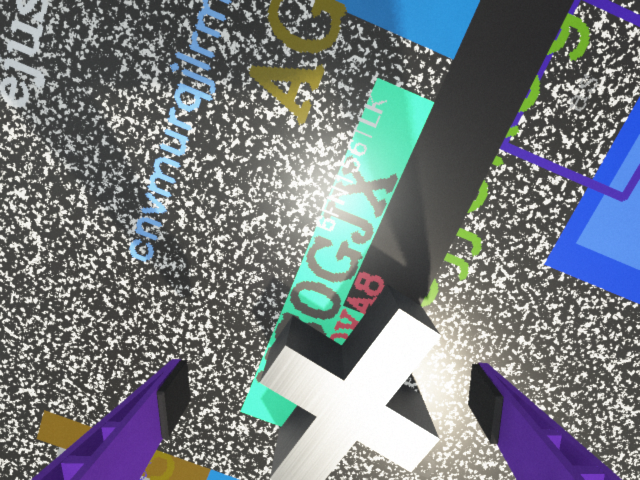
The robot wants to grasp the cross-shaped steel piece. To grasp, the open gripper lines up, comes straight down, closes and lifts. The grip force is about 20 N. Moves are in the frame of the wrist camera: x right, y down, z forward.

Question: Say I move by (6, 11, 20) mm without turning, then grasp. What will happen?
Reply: It's held firmly, and lifts cleanly.

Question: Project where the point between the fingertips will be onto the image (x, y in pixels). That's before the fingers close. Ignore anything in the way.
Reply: (345, 389)
